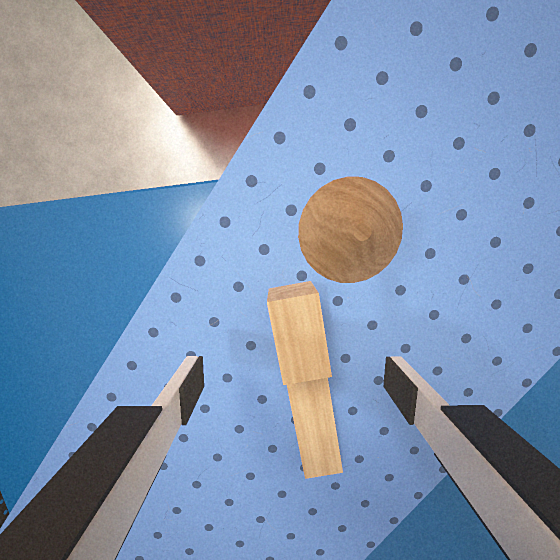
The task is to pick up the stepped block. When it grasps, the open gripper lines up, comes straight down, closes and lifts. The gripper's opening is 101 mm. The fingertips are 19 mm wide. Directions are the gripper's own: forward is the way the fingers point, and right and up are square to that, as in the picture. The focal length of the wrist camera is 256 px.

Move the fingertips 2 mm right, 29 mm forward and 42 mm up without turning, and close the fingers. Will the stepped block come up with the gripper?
Yes.
